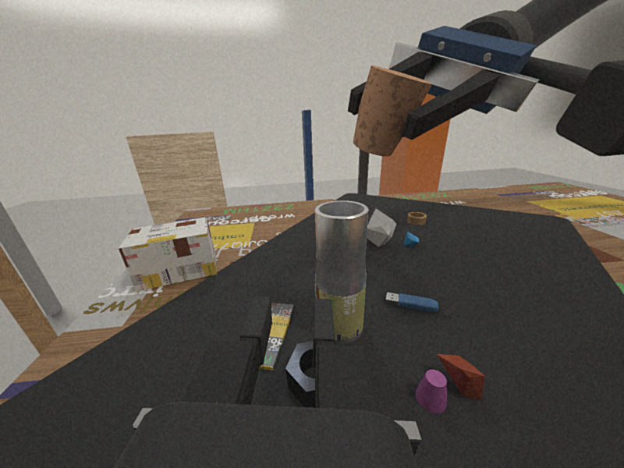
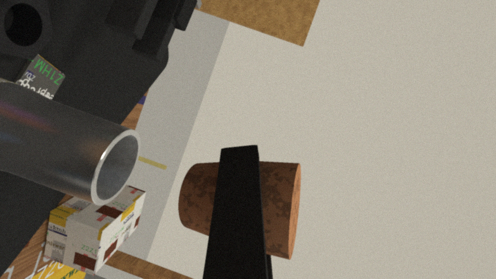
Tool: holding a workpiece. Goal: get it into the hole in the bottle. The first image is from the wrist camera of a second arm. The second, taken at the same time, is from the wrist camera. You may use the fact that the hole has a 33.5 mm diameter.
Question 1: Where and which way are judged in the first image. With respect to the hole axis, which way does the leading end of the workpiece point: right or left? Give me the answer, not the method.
Left
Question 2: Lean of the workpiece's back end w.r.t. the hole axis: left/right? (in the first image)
Right
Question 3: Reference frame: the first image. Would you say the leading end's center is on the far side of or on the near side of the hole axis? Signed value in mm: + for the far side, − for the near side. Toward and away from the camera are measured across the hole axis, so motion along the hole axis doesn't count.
-0.2
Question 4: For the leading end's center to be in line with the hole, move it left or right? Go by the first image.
Left
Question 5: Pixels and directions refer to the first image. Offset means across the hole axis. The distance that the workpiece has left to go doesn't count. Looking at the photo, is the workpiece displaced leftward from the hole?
No
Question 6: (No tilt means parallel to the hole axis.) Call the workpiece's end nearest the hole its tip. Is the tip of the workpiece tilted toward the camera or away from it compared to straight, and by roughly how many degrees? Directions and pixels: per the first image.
Away from the camera, 11°
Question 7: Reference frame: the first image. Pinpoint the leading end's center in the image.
(372, 147)
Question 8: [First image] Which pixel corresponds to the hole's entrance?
(341, 208)
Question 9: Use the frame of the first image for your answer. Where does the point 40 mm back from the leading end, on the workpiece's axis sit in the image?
(400, 77)
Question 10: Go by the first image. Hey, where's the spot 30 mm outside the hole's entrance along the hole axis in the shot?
(341, 167)
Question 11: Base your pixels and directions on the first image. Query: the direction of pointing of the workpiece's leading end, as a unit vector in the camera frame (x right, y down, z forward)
[-0.22, 0.75, 0.62]
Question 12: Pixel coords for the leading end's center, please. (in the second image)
(195, 194)
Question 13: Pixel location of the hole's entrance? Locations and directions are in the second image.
(119, 167)
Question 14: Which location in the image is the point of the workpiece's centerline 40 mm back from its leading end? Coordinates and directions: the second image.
(291, 209)
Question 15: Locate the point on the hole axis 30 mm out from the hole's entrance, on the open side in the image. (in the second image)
(176, 188)
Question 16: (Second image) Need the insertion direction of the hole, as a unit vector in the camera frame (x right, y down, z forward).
[-0.94, -0.34, 0.03]
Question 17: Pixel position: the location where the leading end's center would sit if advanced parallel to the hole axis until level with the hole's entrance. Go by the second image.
(100, 160)
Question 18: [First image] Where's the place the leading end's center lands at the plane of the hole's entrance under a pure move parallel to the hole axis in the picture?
(368, 209)
